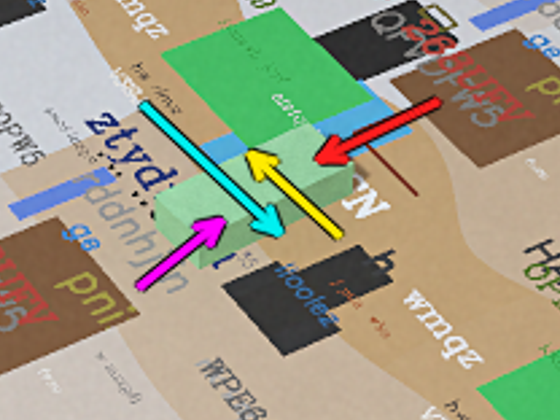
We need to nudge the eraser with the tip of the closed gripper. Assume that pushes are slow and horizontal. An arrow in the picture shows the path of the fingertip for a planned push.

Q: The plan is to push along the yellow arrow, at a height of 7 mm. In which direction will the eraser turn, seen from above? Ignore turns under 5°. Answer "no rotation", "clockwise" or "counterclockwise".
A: counterclockwise
